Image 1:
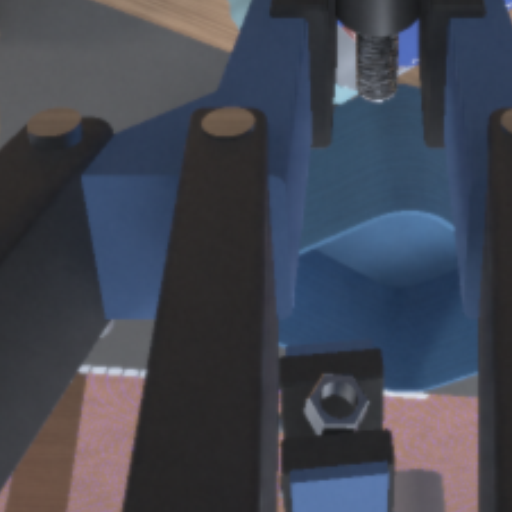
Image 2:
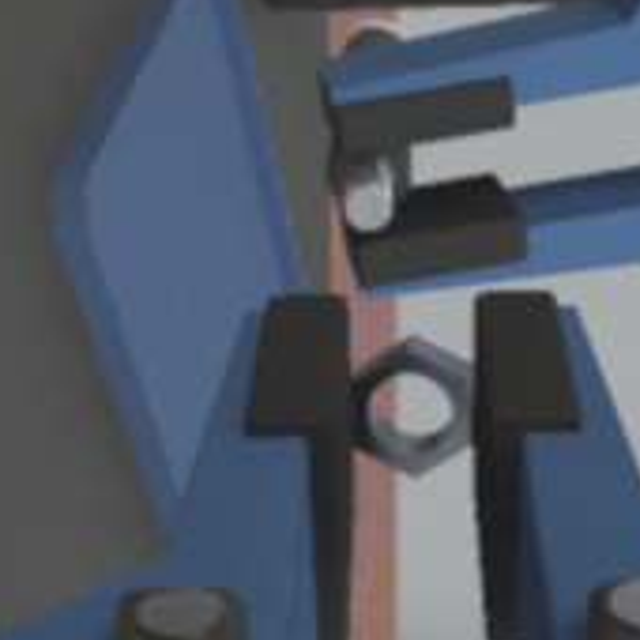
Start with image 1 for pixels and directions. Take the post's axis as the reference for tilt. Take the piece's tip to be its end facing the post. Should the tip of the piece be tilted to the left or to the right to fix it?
The tip should be tilted to the left.
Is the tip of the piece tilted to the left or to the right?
The tip is tilted to the right.
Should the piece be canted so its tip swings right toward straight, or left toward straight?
Left
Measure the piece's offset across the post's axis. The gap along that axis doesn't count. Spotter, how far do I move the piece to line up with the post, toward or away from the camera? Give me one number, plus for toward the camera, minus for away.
-6.1 mm
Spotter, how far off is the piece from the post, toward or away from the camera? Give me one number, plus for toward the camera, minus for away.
+6.1 mm
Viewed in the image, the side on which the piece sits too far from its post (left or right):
Left
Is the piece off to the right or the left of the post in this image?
The left
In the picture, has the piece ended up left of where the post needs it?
Yes
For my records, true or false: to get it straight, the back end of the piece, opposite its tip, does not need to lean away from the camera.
True
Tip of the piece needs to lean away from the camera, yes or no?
Yes
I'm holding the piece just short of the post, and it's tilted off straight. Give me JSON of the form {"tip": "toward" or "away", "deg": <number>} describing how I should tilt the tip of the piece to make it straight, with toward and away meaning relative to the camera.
{"tip": "away", "deg": 6.3}
